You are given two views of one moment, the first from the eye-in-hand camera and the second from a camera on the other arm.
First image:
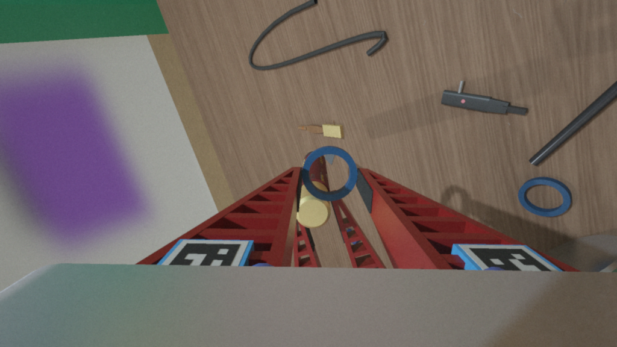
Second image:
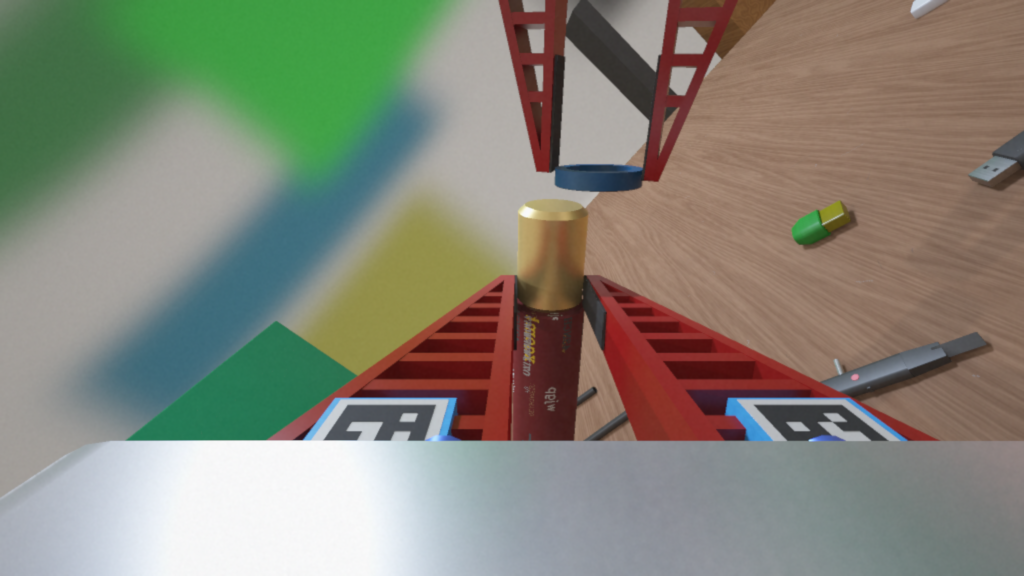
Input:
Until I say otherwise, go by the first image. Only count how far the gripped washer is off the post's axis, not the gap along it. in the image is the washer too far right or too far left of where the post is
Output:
too far right

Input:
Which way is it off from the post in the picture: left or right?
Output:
Right

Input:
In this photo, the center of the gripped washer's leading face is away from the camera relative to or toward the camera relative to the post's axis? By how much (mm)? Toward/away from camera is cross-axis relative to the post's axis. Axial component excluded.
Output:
Toward, 25.5 mm

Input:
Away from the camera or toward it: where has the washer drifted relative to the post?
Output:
Toward it

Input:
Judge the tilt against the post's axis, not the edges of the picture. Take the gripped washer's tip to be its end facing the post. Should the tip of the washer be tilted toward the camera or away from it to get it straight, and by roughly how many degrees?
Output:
Toward the camera, 2°

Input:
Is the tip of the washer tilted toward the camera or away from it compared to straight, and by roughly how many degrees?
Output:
Away from the camera, 2°

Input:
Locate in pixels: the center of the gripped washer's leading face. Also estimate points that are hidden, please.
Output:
[329, 172]

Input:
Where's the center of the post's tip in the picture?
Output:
[312, 213]

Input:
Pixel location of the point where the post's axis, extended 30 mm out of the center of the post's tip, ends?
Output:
[312, 238]

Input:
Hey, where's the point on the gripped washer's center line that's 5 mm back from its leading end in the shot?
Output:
[329, 174]

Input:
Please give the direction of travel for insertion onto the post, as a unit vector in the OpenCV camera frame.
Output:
[0.01, -0.27, 0.96]

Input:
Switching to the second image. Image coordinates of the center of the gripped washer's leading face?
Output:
[597, 185]

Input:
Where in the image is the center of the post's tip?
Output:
[553, 205]

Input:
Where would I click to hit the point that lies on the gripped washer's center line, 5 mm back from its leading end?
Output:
[598, 170]

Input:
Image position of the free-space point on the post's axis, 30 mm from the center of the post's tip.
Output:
[558, 98]

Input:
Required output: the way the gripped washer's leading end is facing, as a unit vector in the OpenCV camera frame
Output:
[0.01, 0.93, 0.36]

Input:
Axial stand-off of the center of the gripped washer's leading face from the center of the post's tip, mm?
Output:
2.1 mm

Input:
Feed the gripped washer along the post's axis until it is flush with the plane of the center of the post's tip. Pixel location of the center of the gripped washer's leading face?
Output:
[597, 191]

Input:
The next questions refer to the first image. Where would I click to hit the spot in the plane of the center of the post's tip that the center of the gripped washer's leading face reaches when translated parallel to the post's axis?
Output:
[329, 171]

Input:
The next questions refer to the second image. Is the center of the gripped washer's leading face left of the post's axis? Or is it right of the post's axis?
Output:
Right

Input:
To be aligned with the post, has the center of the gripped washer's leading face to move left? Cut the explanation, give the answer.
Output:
Yes
